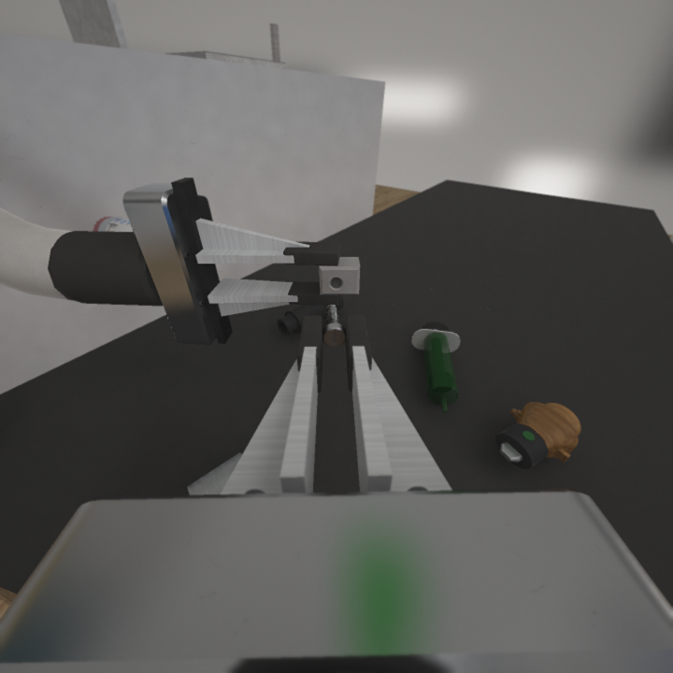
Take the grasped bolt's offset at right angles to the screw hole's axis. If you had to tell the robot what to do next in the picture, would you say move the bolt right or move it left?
I'd say move it right.
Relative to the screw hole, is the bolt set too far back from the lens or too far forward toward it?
Too far forward toward the lens, 3 mm.
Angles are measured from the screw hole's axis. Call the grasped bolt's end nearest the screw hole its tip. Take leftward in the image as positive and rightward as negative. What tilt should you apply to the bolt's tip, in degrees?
-3°
